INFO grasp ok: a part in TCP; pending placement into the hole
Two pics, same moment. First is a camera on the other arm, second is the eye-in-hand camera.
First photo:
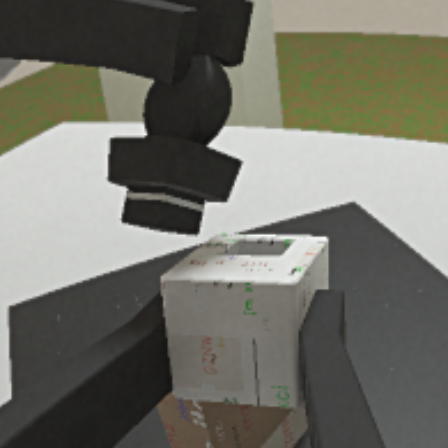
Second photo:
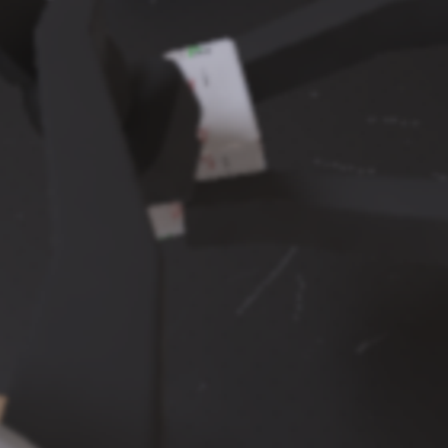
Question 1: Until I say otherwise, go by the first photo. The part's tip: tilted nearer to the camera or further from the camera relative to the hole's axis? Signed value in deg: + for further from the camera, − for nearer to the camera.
-17
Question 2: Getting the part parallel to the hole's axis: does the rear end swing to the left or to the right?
Left
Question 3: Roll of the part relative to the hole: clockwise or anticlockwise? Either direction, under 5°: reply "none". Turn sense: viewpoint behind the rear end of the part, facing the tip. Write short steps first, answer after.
Across its tip, its midline runs from (139, 225) to (177, 233)
Matched to the hole, that would run from (148, 226) to (169, 232)
So it's rolled about 23° clockwise
=> Clockwise
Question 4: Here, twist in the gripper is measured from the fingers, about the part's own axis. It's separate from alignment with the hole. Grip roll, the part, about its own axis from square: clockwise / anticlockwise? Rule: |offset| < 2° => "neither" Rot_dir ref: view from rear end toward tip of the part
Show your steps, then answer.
Across its tip, its midline runs from (139, 225) to (177, 233)
Square in the fingers, that would run from (142, 225) to (175, 233)
So it's rolled about 7° clockwise
=> Clockwise
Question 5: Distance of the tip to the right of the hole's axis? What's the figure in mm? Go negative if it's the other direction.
-22.5
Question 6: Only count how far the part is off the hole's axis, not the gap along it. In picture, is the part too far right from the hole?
No
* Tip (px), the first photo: (159, 229)
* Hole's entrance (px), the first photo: (257, 246)
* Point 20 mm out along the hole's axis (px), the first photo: (254, 160)
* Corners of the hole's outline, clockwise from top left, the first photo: (218, 253), (237, 237), (293, 239), (279, 255)
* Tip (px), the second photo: (170, 177)
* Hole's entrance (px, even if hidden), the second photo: (130, 116)
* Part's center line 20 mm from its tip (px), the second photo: (110, 118)
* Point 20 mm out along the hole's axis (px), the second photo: (107, 55)
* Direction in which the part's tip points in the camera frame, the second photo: [0.51, 0.58, 0.64]
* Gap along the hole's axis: 5.3 mm
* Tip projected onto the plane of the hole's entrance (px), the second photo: (175, 192)
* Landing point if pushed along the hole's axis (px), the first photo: (161, 251)
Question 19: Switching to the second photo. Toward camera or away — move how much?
22.3 mm away from the camera.
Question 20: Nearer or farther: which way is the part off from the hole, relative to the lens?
Nearer
